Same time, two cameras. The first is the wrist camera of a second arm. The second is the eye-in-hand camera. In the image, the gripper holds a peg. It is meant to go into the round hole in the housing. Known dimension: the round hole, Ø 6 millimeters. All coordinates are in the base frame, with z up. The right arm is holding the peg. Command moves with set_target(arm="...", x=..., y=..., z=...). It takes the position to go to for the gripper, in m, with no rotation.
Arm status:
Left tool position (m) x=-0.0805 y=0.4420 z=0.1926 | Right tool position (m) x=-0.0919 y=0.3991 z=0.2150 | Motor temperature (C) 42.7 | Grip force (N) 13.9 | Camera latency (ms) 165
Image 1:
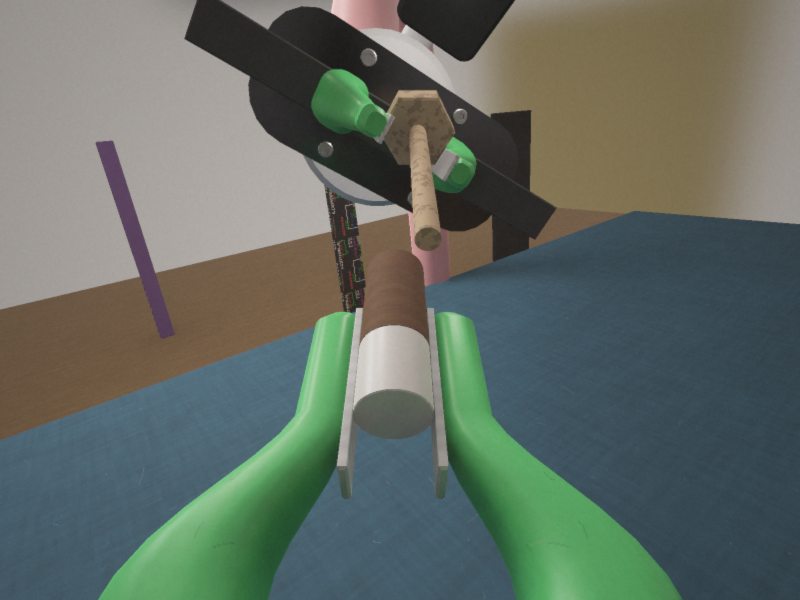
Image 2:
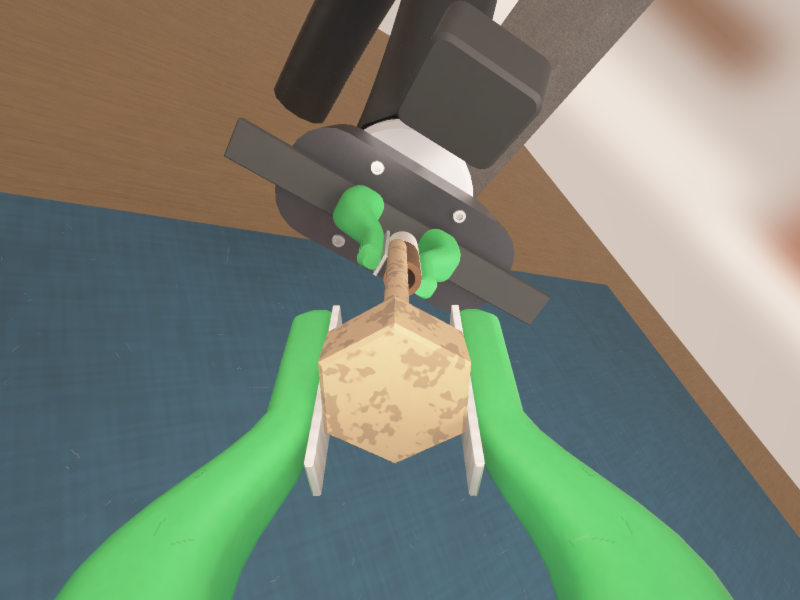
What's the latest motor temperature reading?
42.7 C

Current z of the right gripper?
0.2150 m

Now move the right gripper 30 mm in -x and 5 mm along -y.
set_target(arm="right", x=-0.1219, y=0.3941, z=0.2150)
